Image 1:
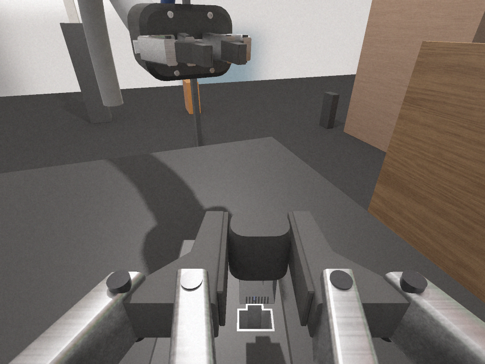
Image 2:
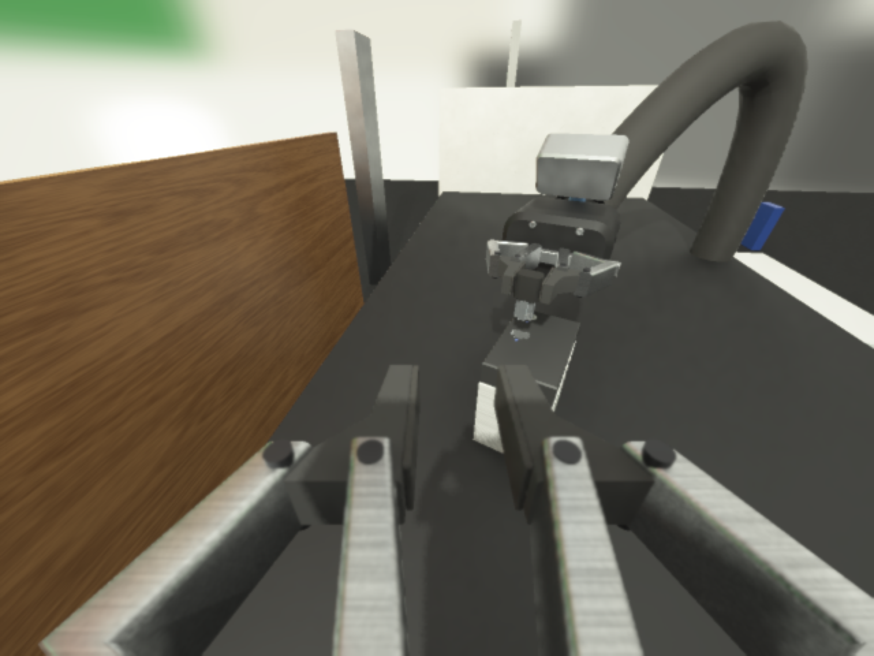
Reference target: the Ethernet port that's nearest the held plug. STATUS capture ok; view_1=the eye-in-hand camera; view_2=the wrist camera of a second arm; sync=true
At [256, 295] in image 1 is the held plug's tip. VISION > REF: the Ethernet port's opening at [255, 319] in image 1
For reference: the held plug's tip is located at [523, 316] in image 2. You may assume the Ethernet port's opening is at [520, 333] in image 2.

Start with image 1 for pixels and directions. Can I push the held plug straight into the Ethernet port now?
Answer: Yes. It's lined up and straight, so slide it straight in.
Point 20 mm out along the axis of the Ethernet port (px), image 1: [257, 285]
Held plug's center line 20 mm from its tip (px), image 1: [258, 254]
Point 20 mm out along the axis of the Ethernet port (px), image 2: [524, 310]
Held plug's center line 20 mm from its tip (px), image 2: [527, 290]
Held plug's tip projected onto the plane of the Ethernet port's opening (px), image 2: [520, 333]
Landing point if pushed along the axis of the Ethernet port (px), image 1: [255, 319]
